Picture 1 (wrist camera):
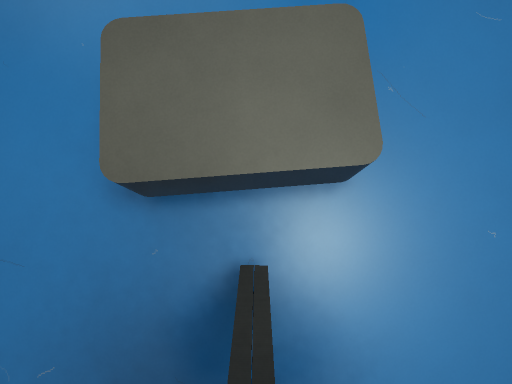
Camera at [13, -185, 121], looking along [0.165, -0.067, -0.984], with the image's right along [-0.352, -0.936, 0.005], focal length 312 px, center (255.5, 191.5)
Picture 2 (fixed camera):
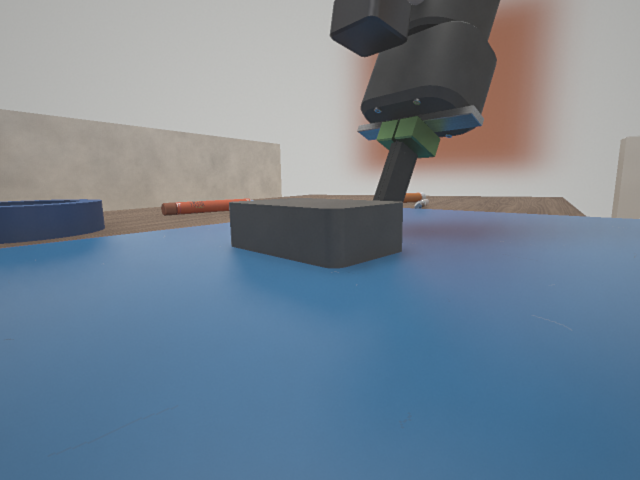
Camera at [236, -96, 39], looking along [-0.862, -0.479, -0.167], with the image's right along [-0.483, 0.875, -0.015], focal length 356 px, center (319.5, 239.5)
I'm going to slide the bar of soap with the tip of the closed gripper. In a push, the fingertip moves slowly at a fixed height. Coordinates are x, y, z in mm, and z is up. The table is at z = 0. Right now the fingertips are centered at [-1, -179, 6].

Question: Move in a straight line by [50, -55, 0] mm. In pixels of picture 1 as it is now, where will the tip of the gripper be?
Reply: [339, 116]

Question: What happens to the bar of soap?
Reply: It slides, and turns counterclockwise by about 30° (seen from above).
